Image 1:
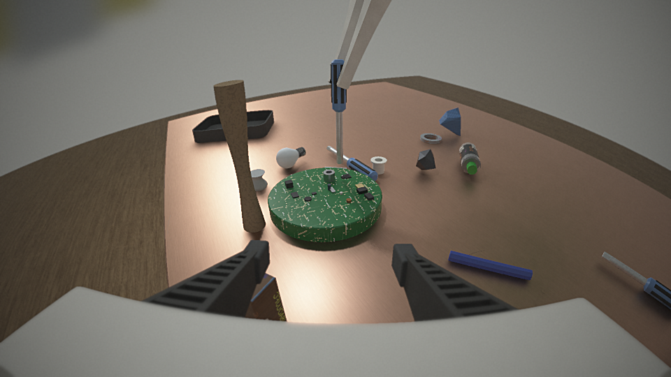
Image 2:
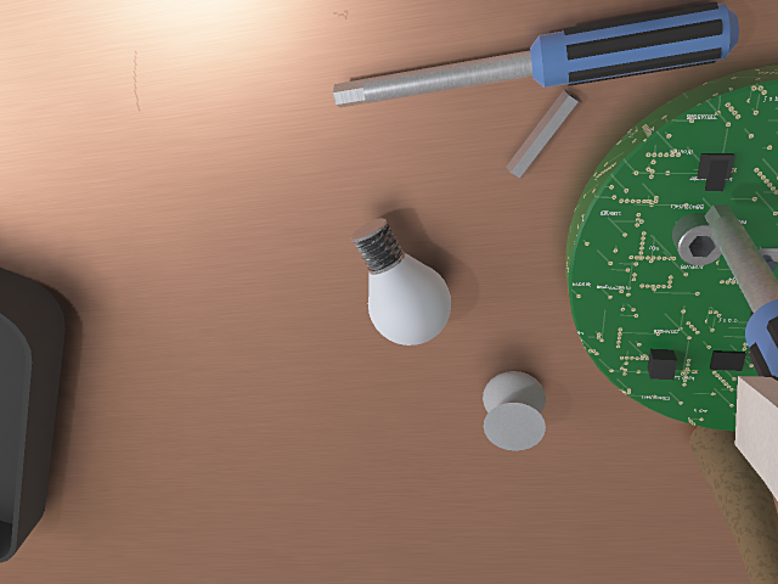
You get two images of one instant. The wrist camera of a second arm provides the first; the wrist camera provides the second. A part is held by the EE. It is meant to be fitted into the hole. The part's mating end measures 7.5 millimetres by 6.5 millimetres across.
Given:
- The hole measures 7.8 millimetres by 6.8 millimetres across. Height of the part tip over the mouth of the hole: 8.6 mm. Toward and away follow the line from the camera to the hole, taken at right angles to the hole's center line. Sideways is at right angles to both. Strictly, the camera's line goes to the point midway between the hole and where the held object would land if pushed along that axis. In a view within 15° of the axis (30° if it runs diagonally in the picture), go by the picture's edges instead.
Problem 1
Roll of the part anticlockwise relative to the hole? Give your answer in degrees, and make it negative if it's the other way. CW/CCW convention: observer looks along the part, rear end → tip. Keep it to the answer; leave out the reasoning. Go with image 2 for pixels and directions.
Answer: 1

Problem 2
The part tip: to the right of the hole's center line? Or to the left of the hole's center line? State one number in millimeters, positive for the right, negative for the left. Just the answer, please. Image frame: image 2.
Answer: 7.9

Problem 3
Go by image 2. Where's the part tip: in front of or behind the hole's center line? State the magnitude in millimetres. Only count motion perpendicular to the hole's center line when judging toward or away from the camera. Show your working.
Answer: Image 2: tip at (718, 215), hole at (702, 246)
Image 1: tip at (339, 163), hole at (328, 172)
Let g be the gap along the axis, d the offset away from image 2's camera, and s the offset to the right in image 2
s ≈ 7.9 mm
In image 2 it looks -5.9 mm out along the axis: 0.48 g + 0.88 d - 0.03 s = -5.9
In image 1 it looks 9.6 mm out along the axis: 0.89 g - 0.37 d - 0.28 s = 9.6
Solving: g = 8.6 mm, d = -11.1 mm
=> 11.1 mm in front

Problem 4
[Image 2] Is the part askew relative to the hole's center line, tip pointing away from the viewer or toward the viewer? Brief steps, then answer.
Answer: If it were straight, the part would be seen about 27° from end-on
It's seen about 24° from end-on
Its rear end leans 27 - 24 = 3° toward the viewer, so its tip points away from the viewer
=> Away
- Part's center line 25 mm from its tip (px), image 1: (339, 142)
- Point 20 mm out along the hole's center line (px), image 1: (328, 156)
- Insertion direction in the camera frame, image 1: [0.03, 0.86, 0.51]
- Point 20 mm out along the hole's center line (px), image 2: (718, 278)
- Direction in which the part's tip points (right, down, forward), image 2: [0.18, -0.45, 0.87]
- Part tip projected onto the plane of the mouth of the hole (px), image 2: (711, 203)
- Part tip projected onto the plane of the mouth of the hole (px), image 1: (340, 169)
